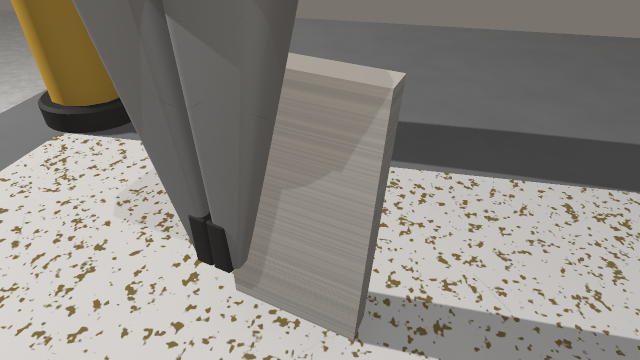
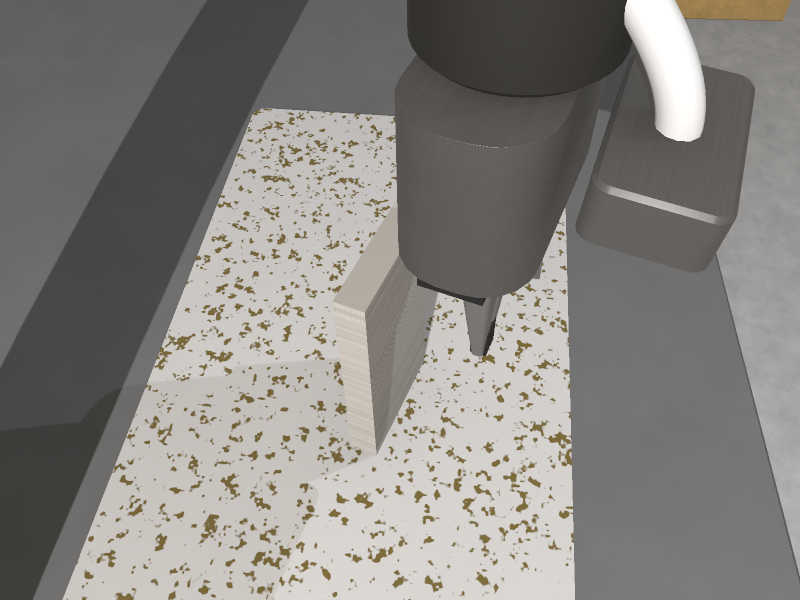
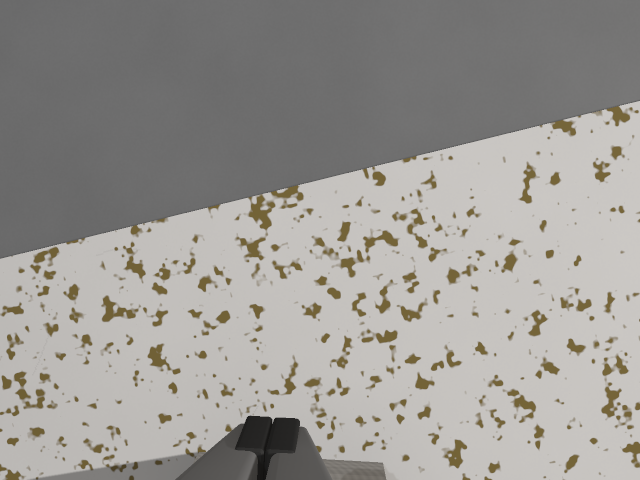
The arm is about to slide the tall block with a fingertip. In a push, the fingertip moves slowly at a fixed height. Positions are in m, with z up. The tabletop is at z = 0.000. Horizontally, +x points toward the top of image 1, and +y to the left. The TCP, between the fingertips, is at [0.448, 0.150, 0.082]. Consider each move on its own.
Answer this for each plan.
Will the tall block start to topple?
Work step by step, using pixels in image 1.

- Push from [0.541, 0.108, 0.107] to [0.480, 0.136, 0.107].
Center of mass: [298, 210]
Path: [350, 71] to [277, 131]
The push is 0.107 m up, and the edge of the base is 0.008 m past the center of mass.
Tipping takes table friction over about 0.1, and most tables have more.
Answer: Yes

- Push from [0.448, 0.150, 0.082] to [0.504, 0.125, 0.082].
Center of mass: [298, 210]
Path: [222, 258] to [312, 159]
The push is 0.082 m up, and the edge of the base is 0.008 m past the center of mass.
Tipping takes table friction over about 0.1, and most tables have more.
Answer: Yes
